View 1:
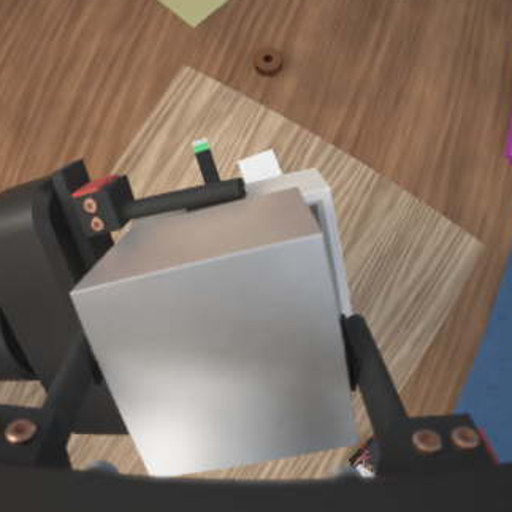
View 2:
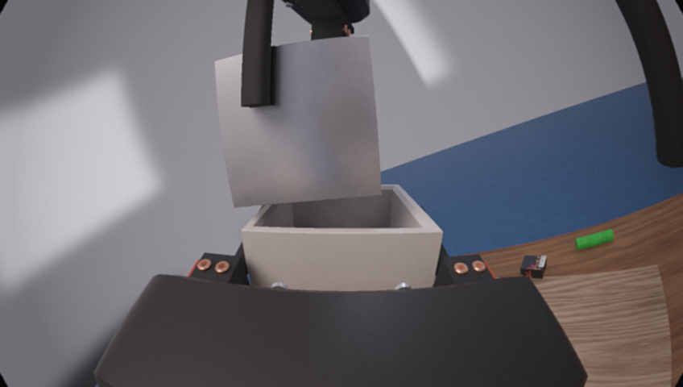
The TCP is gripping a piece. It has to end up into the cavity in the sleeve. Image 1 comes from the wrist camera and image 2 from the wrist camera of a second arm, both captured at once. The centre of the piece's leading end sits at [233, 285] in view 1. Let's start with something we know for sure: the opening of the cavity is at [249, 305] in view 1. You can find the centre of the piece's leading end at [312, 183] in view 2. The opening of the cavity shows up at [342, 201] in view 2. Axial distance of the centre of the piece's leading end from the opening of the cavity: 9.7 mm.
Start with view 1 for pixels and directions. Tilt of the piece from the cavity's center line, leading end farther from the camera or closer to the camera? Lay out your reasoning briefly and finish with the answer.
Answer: If it were straight, the piece would be seen about 27° from end-on
It's seen about 22° from end-on
Its tail end leans 27 - 22 = 5° closer to the camera, so its leading end points farther from the camera
So: farther
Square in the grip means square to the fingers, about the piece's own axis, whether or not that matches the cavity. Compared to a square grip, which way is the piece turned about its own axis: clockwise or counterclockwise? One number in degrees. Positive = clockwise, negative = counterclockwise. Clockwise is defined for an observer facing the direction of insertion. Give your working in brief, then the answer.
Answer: Across its leading end, its midline runs from [155, 303] to [315, 267]
Square in the fingers, that would run from [152, 282] to [316, 289]
So it's rolled about 16° counterclockwise
So: -16
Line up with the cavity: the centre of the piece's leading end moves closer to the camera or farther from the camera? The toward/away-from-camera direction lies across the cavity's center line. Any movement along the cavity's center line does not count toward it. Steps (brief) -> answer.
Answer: View 1: leading end at [233, 285], cavity at [249, 305]
View 2: leading end at [312, 183], cavity at [342, 201]
Let g be the gap along the axis, d the offset away from view 1's camera, and s the offset to the right in view 1
s ≈ -5.4 mm
In view 1 it looks -7.2 mm out along the axis: 0.49 g + 0.87 d + 0.03 s = -7.2
In view 2 it looks 8.5 mm out along the axis: 0.96 g - 0.06 d + 0.29 s = 8.5
Solving: g = 9.6 mm, d = -13.5 mm
So: farther
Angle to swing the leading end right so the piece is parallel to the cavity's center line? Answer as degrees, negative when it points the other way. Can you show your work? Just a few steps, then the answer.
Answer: Leading end at [233, 285]
50 mm back along its center line: [225, 358]
If it were straight, that would be at [233, 373]
The difference has a component of 7.5 px left
At about 3.92 px/mm, that's 7.5 / 3.92 = 1.9 mm
Its tail end leans asin(1.9 / 50) = 2° that way, so its leading end points right
So: -2
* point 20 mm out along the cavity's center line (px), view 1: [250, 334]
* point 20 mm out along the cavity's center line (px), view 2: [342, 161]
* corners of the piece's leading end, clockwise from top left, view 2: [234, 207], [272, 176], [366, 167], [381, 195]
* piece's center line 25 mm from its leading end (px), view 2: [306, 132]
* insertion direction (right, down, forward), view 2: [0.00, 0.96, 0.26]
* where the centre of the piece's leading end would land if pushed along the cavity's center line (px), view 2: [313, 202]
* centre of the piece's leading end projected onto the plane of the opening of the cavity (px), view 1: [233, 274]
